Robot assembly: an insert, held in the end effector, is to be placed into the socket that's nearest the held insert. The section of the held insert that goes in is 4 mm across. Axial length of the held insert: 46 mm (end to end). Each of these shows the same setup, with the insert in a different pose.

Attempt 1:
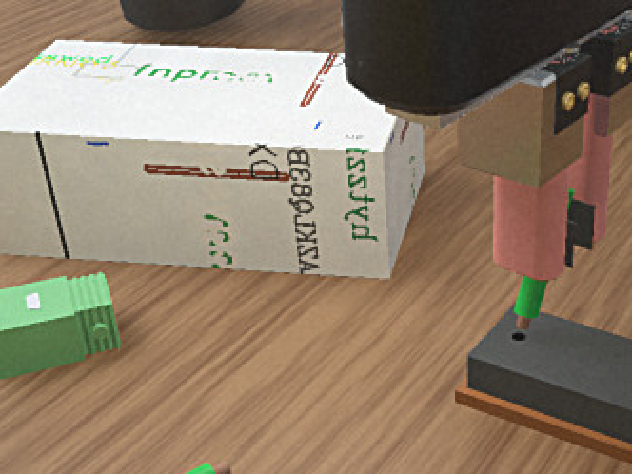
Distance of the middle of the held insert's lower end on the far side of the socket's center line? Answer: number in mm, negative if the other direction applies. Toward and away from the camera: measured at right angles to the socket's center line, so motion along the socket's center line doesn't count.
-1

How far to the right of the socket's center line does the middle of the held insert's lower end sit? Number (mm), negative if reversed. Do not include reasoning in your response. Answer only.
1

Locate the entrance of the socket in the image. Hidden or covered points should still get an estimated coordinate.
(518, 336)

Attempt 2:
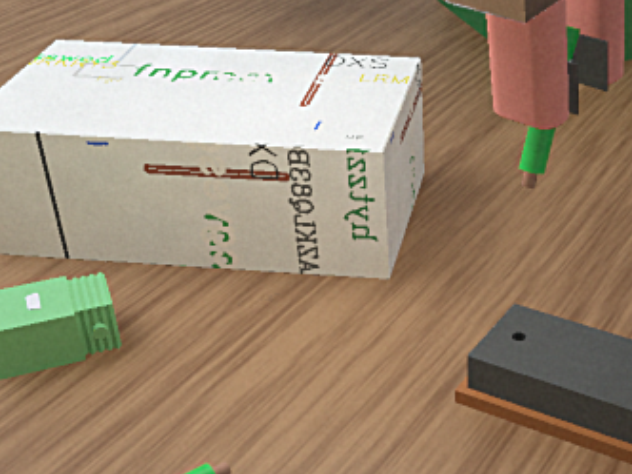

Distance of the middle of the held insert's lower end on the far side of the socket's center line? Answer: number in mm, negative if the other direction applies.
2

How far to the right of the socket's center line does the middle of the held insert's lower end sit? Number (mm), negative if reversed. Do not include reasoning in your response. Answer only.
1

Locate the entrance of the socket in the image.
(518, 336)

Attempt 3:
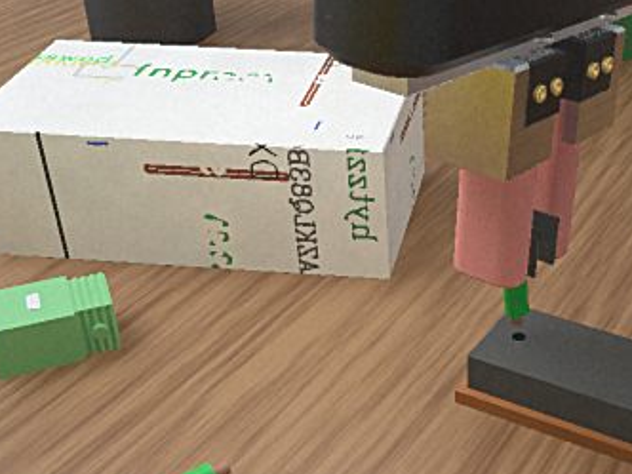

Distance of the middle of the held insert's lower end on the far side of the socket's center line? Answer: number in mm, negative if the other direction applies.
1

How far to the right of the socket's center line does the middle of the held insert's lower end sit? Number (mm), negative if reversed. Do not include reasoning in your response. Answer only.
-1

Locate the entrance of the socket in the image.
(518, 336)

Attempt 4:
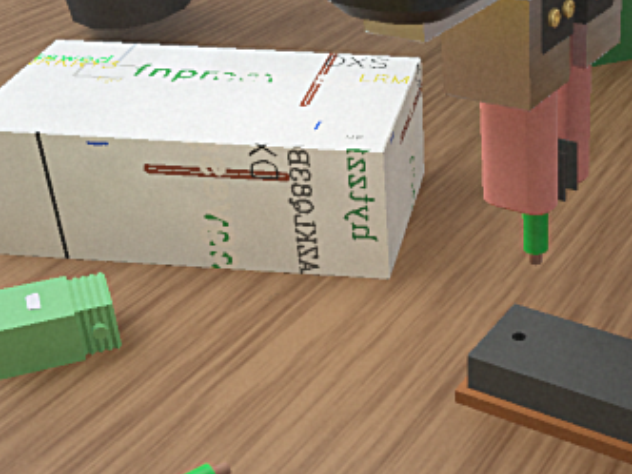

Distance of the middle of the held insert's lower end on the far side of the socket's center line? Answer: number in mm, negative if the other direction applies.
8

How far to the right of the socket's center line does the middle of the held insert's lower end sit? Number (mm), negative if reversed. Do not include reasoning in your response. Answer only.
5

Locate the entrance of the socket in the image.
(518, 336)

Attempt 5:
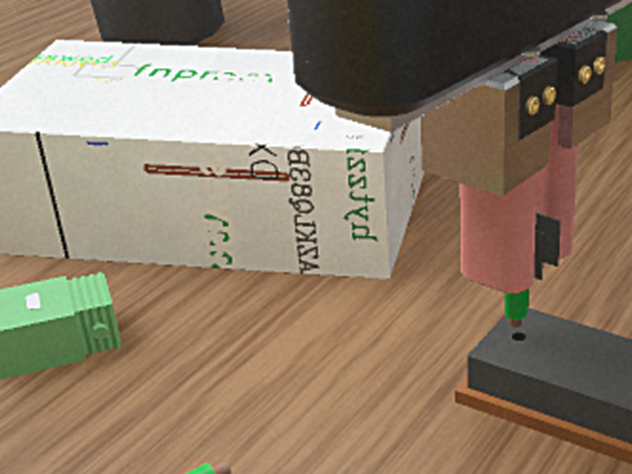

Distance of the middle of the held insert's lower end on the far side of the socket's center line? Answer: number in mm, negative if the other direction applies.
1

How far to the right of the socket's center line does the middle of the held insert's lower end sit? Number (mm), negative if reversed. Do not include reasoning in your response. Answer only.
-1

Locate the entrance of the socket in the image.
(518, 336)
